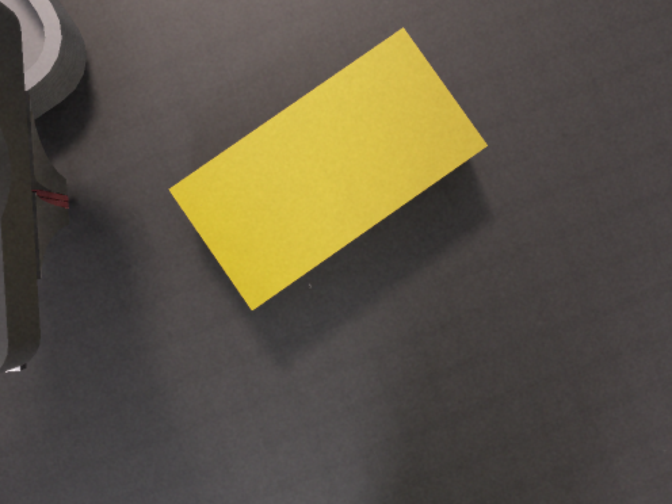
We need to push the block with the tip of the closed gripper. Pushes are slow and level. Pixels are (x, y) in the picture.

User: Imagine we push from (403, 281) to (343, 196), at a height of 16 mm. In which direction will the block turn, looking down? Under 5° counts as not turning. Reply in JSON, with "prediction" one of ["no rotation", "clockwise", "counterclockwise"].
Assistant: {"prediction": "no rotation"}
